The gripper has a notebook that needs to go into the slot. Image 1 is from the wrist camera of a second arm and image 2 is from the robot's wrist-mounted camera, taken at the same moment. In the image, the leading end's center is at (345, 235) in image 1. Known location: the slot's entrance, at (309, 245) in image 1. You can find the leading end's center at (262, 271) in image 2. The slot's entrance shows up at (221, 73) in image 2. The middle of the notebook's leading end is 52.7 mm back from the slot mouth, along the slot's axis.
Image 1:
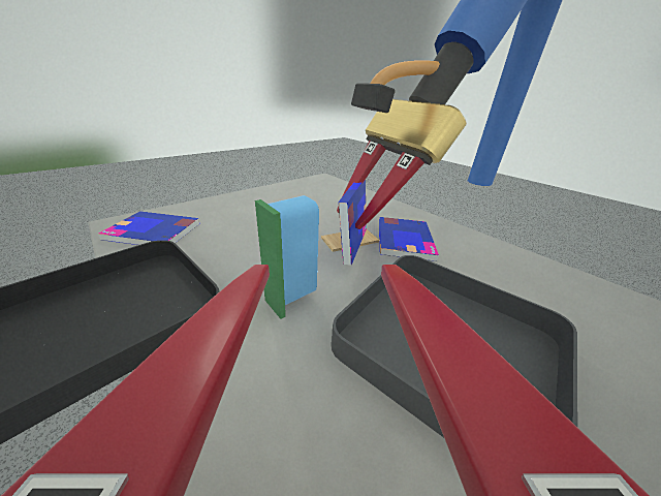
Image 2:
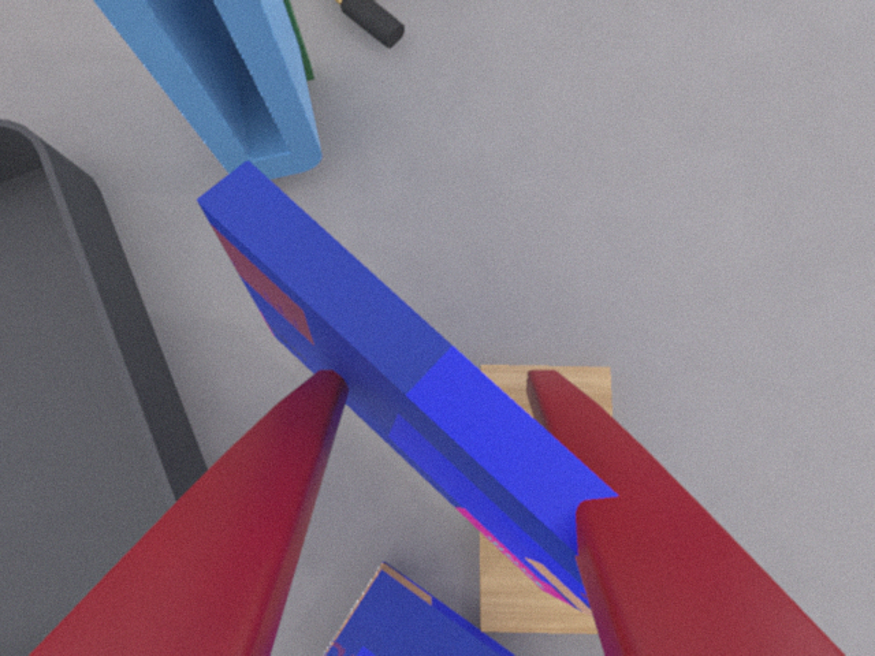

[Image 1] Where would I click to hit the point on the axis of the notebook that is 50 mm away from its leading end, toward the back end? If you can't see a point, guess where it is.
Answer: (354, 219)

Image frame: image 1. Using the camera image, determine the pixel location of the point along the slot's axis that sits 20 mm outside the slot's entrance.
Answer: (323, 240)

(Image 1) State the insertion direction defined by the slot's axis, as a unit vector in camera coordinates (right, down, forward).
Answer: [-0.78, 0.29, -0.55]

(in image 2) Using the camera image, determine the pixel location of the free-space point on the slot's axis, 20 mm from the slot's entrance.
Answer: (234, 143)

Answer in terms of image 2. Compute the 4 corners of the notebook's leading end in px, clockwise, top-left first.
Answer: (197, 197), (244, 160), (297, 310), (273, 333)

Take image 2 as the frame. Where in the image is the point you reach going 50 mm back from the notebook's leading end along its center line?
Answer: (414, 412)

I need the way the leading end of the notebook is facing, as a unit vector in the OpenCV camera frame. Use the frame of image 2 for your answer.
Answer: [-0.74, -0.67, 0.10]

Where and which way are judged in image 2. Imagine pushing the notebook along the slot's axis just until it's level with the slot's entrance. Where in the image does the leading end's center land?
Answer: (228, 82)

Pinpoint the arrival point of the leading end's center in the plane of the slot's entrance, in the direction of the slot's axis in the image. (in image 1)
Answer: (309, 248)

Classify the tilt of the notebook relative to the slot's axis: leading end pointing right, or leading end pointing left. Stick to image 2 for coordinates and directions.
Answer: Left

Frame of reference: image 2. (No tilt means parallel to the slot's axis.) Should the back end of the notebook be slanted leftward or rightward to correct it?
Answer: It should be slanted leftward.

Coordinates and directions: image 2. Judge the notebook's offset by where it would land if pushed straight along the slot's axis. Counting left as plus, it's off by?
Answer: -1.1 mm

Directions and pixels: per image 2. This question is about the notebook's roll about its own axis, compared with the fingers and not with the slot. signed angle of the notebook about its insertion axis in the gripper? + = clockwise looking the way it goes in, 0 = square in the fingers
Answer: +11°

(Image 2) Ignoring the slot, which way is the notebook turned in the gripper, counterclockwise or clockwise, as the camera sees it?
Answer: It's turned clockwise in the gripper.

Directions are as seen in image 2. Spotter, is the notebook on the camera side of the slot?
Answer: No

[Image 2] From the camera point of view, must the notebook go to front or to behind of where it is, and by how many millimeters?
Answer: To front, 3.4 mm

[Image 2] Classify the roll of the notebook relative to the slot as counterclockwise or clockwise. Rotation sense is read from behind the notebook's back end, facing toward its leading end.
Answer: Clockwise

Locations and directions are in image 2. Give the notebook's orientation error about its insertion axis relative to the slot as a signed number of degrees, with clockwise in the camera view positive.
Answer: 9°

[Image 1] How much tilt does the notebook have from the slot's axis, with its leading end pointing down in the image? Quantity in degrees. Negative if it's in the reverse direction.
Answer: 19

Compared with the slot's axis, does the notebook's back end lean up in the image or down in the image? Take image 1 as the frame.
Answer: Up

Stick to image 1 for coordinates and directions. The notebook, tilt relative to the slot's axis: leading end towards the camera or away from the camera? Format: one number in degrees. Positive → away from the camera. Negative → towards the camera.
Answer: -29

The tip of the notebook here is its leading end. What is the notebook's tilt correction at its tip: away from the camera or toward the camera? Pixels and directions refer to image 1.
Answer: The tip needs 29° away from the camera.

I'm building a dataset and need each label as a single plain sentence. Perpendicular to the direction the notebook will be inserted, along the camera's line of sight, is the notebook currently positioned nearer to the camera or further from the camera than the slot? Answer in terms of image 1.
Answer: It is positioned further from the camera.

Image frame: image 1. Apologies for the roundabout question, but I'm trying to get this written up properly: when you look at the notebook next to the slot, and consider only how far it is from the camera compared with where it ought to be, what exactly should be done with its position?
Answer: Move it closer to the camera
